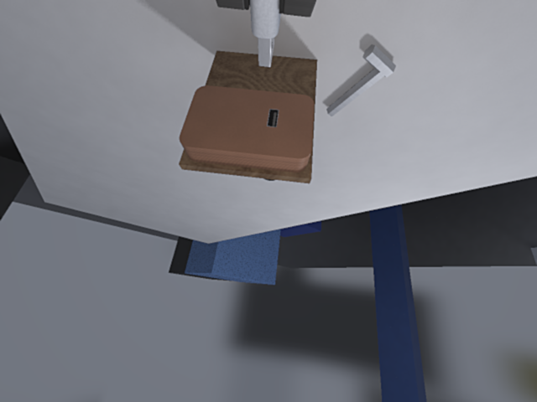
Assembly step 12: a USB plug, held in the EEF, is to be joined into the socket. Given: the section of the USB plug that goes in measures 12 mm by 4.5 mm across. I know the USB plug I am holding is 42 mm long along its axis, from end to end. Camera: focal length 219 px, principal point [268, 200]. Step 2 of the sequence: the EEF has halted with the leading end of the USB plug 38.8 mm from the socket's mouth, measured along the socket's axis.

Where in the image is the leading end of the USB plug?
[266, 54]

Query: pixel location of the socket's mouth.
[273, 117]

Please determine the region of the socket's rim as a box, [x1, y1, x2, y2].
[267, 109, 278, 126]

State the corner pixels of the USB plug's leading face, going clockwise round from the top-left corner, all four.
[263, 42], [274, 43], [270, 67], [258, 66]

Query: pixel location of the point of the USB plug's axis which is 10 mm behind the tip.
[266, 27]

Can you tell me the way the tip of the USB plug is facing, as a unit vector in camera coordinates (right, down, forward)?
[-0.02, 0.27, 0.96]

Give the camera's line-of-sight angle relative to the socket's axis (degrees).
44

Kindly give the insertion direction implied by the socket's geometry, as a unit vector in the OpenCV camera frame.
[-0.01, 0.40, 0.92]

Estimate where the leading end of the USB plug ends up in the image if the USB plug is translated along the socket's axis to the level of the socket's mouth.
[266, 126]

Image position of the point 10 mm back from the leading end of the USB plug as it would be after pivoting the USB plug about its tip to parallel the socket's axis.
[266, 25]

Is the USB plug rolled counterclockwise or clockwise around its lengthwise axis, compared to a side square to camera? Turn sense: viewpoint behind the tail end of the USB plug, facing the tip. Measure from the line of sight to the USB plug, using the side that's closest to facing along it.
Clockwise

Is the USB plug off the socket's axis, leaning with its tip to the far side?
Yes

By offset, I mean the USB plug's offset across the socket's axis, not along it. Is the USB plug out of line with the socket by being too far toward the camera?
Yes

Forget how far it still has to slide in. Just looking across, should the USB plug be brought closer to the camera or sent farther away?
farther away

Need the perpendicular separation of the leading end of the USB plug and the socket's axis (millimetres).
6.9

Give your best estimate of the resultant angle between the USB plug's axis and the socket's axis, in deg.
7
